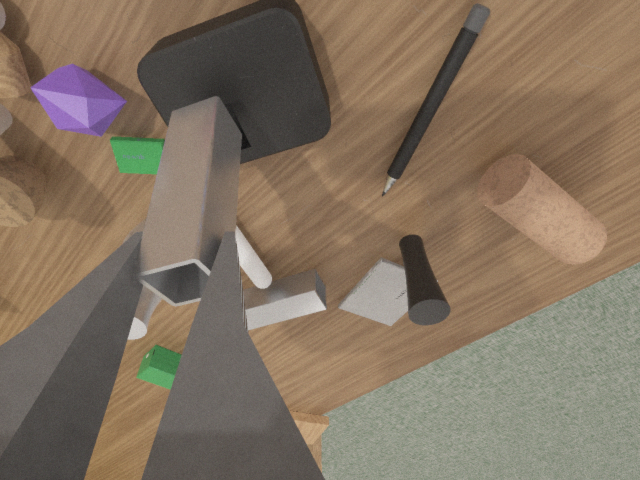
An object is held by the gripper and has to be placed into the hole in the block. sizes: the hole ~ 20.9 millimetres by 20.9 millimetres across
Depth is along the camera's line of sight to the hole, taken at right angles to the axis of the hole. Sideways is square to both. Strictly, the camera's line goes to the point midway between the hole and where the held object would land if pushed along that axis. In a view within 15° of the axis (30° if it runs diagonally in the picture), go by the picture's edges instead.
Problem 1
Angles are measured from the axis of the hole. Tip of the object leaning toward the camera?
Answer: Yes
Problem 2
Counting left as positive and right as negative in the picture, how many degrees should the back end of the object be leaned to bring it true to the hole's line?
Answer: 8°
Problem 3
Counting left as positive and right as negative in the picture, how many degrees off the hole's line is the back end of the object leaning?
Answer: -8°
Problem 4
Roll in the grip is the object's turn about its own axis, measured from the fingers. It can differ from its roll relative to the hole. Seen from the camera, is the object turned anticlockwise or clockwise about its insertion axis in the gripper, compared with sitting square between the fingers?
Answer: Anticlockwise
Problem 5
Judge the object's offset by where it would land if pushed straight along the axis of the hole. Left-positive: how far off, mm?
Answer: 4.8 mm
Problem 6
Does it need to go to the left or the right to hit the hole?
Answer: right
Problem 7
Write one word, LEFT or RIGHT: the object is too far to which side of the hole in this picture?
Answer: LEFT
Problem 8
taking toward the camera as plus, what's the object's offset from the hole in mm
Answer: +8.4 mm
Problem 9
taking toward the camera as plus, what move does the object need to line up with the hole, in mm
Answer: -8.4 mm
